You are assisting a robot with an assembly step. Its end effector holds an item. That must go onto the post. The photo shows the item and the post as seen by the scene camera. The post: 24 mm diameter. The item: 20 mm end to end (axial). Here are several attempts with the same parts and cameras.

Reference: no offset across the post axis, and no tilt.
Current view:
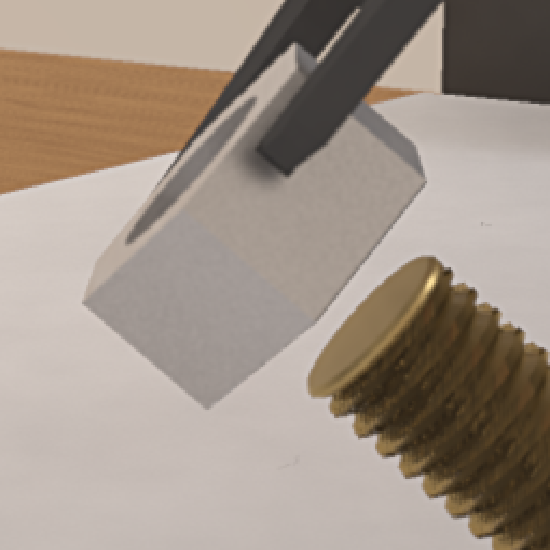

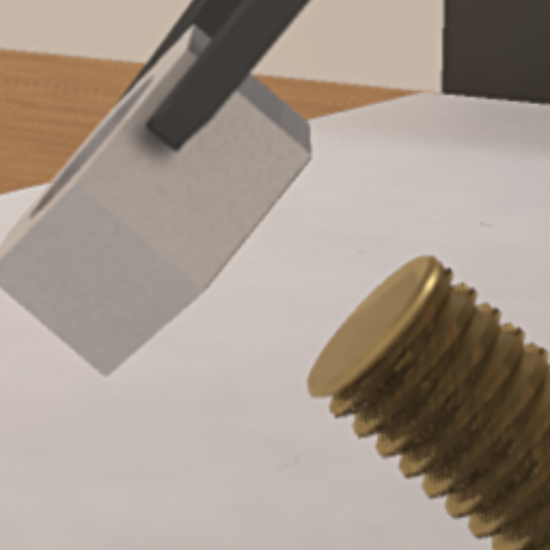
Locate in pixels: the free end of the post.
(366, 321)

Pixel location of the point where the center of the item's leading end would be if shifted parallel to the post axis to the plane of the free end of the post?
(323, 346)

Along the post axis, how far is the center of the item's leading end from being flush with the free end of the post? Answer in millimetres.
19.3 mm
